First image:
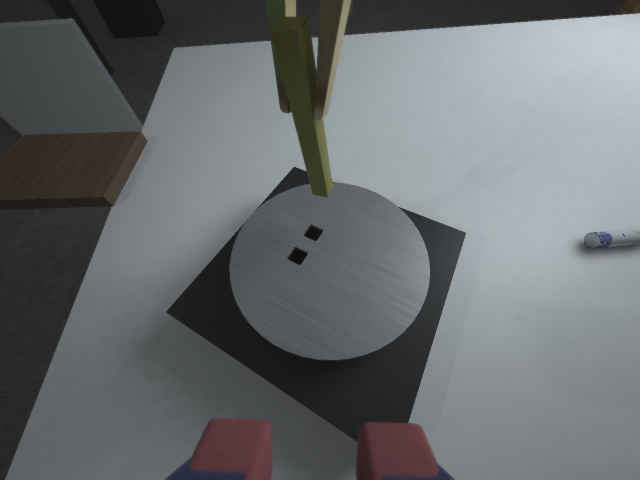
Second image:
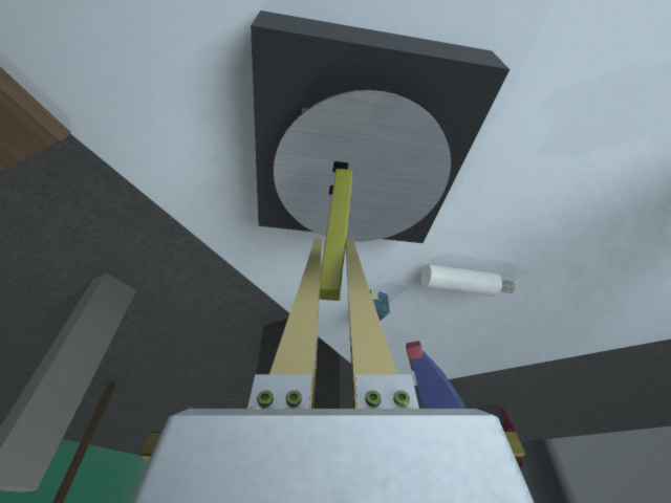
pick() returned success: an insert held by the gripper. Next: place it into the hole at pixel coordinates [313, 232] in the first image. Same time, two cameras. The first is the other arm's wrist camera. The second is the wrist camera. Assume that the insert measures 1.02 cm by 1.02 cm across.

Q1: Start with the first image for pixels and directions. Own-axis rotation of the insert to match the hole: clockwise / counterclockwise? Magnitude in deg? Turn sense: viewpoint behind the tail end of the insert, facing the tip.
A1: clockwise, 8 deg

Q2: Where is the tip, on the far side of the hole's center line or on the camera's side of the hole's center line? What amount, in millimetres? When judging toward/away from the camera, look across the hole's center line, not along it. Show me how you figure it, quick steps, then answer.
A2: The first image: tip at [322, 190], hole at [313, 232]
The second image: tip at [344, 175], hole at [340, 168]
Let g be the gap along the axis, d the offset away from the first image's camera, and s the offset to the right in the first image
s ≈ 7.0 mm
In the first image it looks 25.6 mm out along the axis: 0.56 g + 0.82 d - 0.03 s = 25.6
In the second image it looks 4.3 mm out along the axis: 0.55 g - 0.78 d - 0.3 s = 4.3
Solving: g = 28.6 mm, d = 12.0 mm
So: far side, 12.0 mm

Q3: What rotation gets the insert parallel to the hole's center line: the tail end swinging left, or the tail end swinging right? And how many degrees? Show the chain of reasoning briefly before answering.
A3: Tip at [322, 190]
50 mm back along its center line: [308, 116]
If it were straight, that would be at [322, 111]
The difference has a component of 14.2 px left
At about 2.24 px/mm, that's 14.2 / 2.24 = 6.3 mm
Its tail end leans asin(6.3 / 50) = 7° that way, so its tip points right
So: right, 7 deg

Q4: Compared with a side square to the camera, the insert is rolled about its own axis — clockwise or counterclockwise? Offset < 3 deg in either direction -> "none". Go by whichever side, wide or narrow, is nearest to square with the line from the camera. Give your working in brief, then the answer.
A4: Across its tip, its midline runs from [315, 188] to [329, 191]
Square to the camera, that would run from [315, 191] to [330, 188]
So it's rolled about 29° clockwise
So: clockwise

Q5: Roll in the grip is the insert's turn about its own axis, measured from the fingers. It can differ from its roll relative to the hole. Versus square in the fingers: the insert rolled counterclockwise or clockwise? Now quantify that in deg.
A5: 0 deg

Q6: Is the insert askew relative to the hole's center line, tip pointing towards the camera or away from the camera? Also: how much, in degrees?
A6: away, 3 deg

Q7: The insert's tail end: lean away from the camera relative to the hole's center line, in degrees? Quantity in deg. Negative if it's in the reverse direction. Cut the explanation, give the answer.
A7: -3

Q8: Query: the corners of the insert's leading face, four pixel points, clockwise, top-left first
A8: [318, 183], [332, 185], [327, 197], [313, 194]

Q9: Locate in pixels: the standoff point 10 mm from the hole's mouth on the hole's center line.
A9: [312, 223]

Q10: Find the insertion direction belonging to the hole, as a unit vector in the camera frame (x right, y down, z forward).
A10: [0.01, 0.54, 0.84]

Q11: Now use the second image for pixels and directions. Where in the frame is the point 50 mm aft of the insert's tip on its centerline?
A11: [336, 238]

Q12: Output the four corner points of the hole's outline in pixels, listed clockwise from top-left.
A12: [334, 160], [349, 162], [346, 175], [331, 173]

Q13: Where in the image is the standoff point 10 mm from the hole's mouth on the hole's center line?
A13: [340, 176]

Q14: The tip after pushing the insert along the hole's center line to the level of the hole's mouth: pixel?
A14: [343, 150]

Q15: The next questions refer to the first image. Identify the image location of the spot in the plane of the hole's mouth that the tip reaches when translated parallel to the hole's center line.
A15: [322, 218]
